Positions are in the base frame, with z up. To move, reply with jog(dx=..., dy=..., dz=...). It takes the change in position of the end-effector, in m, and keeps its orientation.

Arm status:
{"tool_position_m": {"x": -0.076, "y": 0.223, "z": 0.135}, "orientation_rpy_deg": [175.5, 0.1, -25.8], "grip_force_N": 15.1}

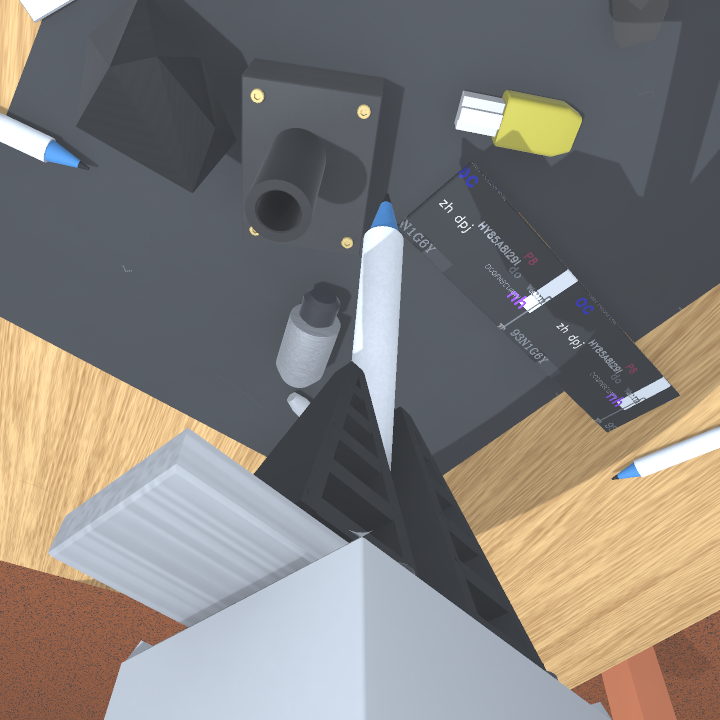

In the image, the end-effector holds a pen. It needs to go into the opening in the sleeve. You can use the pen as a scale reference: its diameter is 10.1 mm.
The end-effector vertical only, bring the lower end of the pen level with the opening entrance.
jog(dx=0.000, dy=0.000, dz=-0.014)
